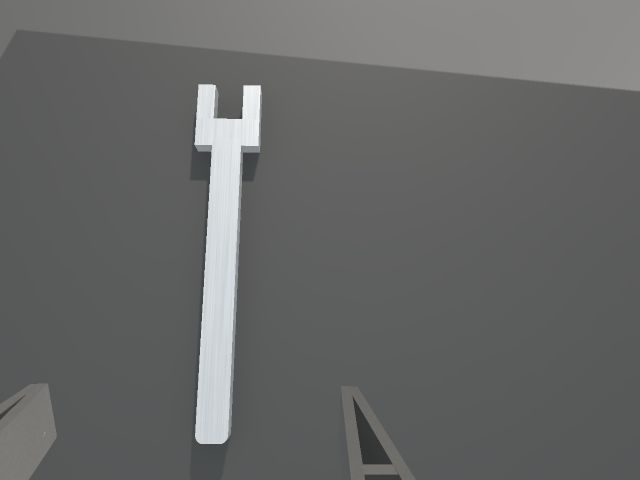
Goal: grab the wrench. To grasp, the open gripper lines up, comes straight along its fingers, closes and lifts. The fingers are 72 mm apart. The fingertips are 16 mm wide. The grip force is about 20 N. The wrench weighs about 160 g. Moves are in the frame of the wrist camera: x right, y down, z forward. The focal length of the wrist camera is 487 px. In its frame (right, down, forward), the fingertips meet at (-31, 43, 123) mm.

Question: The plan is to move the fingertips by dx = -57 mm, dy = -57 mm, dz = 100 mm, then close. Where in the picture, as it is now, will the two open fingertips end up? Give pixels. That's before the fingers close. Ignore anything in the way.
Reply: (49, 207) and (207, 210)

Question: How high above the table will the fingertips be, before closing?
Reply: 7 mm

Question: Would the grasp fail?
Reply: Yes

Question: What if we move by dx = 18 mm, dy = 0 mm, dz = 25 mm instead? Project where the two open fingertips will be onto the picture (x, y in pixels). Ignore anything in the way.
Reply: (156, 382) and (393, 384)

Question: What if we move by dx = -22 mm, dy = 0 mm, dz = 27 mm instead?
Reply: (28, 379) and (264, 381)

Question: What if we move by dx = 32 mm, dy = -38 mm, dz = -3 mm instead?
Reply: (177, 261) and (469, 265)

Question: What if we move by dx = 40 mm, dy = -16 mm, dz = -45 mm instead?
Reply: (145, 413) and (597, 416)

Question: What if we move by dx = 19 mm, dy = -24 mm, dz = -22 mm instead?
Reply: (84, 333) and (433, 336)

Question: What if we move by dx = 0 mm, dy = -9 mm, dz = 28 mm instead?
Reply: (102, 350) and (335, 353)
